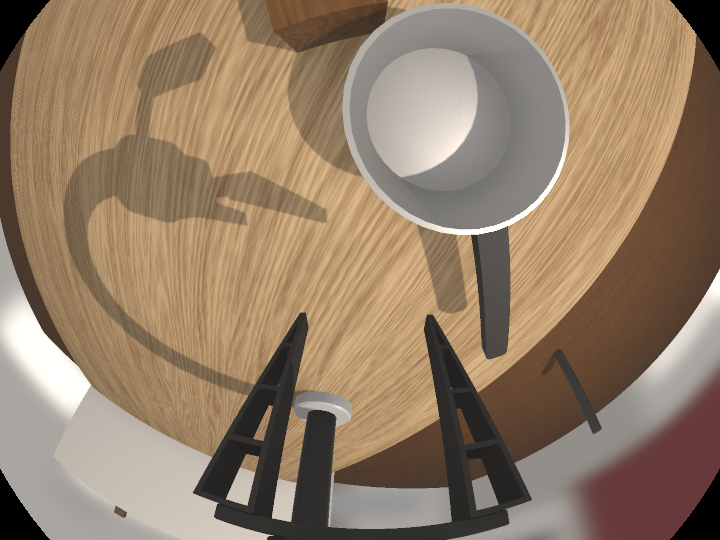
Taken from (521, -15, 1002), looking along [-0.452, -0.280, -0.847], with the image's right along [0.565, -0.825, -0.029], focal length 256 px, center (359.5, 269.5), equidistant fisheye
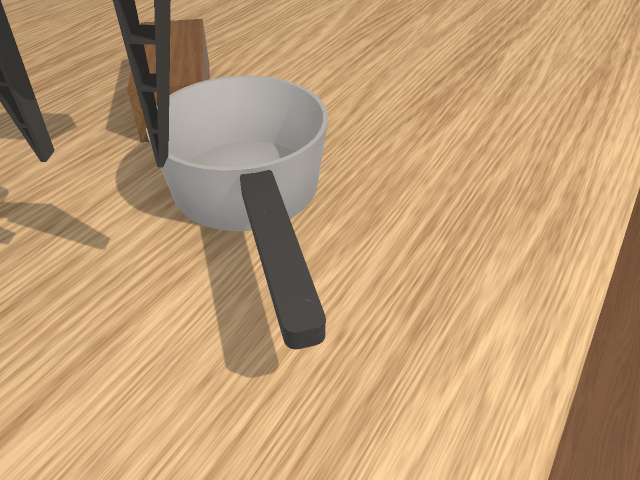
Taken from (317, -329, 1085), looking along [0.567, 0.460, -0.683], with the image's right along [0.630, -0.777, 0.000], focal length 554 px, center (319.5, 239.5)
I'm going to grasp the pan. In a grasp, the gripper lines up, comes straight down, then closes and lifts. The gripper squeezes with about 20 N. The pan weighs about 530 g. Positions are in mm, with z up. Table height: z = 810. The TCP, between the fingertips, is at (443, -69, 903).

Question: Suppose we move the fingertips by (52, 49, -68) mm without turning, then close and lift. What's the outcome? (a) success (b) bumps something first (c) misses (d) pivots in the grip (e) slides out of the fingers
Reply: d

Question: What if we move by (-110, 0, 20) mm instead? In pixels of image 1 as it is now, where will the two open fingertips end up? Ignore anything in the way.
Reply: (245, 413) and (323, 423)

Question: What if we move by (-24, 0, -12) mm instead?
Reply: (294, 328) and (396, 331)

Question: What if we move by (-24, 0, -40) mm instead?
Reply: (302, 302) and (392, 303)

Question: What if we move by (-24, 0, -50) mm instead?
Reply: (305, 293) and (391, 294)

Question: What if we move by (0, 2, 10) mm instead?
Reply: (301, 332) and (426, 334)

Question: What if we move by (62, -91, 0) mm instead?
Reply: (498, 320) and (572, 314)

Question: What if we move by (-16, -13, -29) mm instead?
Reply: (321, 313) and (416, 314)

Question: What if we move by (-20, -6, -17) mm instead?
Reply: (306, 323) and (405, 325)
